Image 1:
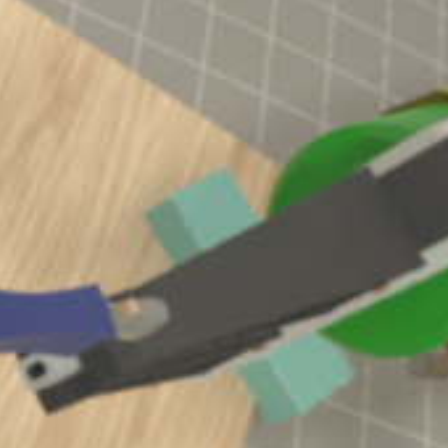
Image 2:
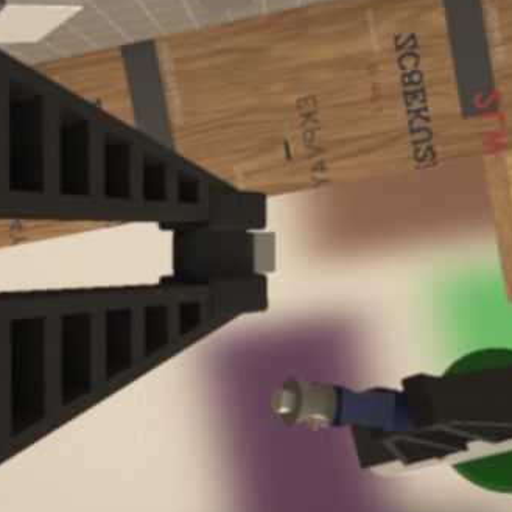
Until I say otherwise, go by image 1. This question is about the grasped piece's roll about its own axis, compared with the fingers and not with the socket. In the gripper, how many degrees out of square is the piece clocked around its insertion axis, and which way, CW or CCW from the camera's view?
21.7° CCW

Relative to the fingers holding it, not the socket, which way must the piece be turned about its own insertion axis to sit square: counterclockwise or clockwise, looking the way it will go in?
Clockwise

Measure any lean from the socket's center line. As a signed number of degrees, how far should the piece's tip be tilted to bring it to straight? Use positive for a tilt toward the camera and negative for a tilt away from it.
+12.1°

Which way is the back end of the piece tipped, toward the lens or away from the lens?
Toward the lens

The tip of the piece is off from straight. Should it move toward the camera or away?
toward

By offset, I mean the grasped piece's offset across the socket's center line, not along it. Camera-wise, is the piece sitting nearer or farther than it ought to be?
nearer

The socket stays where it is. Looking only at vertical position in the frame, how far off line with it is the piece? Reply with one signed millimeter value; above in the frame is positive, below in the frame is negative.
+1.0 mm

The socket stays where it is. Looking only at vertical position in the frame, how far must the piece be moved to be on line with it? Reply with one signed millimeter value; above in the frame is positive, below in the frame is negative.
-1.0 mm

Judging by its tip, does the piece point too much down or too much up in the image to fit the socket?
down

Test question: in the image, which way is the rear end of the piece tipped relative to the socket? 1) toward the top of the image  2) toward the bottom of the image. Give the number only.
1

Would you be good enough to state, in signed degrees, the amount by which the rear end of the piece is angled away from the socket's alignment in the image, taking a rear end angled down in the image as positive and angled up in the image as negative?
-9.1°
